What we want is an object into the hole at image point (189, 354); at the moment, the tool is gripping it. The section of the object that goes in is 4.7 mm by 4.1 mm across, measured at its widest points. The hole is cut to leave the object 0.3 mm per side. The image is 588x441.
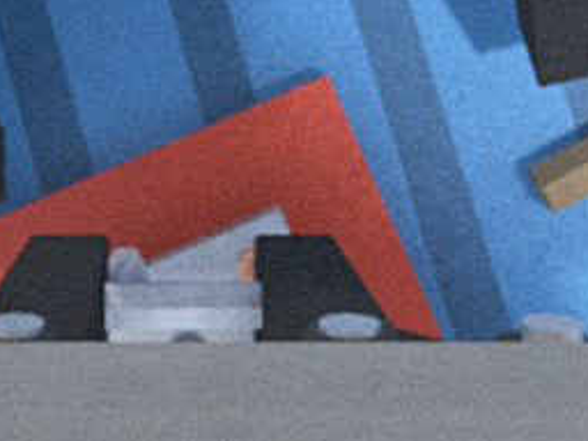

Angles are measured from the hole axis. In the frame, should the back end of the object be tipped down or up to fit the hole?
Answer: down
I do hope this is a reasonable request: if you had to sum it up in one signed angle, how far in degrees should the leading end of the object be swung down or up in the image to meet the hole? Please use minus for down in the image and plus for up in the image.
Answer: +2°
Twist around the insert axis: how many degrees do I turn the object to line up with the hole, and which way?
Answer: 23°, counterclockwise
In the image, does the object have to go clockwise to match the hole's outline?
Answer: No.
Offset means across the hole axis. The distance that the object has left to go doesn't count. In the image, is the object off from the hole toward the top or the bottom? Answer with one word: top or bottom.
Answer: top
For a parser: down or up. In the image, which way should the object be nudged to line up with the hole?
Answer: down
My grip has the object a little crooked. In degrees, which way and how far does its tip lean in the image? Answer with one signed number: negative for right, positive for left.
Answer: 5°
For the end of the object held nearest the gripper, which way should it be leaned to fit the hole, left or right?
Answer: left
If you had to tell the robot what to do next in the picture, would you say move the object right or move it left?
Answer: I'd say move it right.
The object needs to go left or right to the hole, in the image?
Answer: Right
